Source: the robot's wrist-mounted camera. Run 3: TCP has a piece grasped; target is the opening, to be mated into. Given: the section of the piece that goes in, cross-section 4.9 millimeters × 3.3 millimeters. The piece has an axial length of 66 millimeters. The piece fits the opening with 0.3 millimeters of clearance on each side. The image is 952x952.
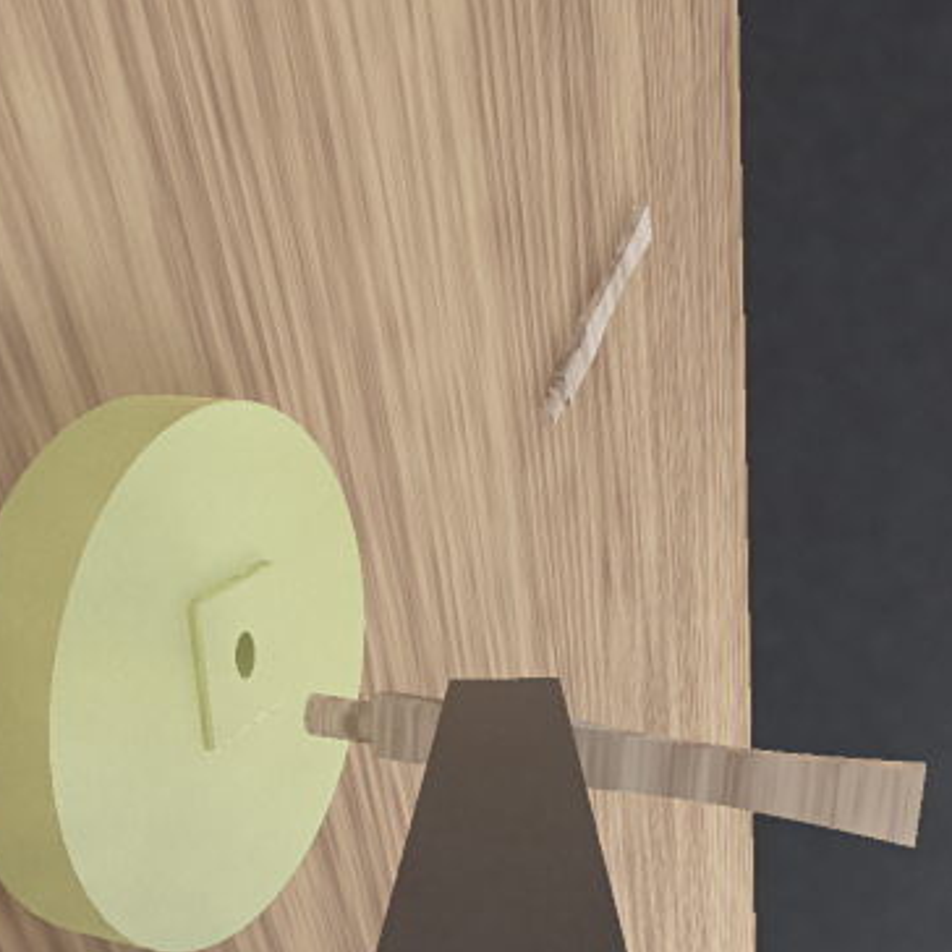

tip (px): (310, 713)
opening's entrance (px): (245, 655)
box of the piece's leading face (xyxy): [303, 692, 316, 734]
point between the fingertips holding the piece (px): (505, 733)
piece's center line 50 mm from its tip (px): (756, 780)
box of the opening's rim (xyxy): [235, 631, 255, 678]
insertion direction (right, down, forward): [-0.92, -0.14, 0.36]
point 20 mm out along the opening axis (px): (405, 678)
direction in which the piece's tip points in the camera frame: [-0.95, -0.13, 0.28]

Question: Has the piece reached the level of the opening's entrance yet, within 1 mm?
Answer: no
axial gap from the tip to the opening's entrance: 8 mm
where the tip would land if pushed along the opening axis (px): (250, 704)

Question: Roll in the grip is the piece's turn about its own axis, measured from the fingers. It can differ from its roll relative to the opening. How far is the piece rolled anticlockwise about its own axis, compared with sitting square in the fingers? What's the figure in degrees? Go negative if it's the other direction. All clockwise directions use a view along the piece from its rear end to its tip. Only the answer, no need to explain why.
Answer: -7

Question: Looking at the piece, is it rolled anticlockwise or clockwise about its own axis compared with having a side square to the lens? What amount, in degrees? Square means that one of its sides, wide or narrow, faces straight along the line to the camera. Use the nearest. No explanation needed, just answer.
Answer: anticlockwise, 20°

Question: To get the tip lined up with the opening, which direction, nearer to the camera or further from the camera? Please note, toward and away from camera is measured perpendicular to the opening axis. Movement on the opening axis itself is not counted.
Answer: nearer

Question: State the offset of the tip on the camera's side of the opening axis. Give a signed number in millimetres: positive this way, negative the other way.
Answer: -3

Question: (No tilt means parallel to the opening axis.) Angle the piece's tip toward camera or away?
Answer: away

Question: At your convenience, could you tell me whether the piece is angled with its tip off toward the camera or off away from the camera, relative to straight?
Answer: Toward

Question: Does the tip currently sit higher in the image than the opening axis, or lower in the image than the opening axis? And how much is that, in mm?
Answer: lower, 5 mm
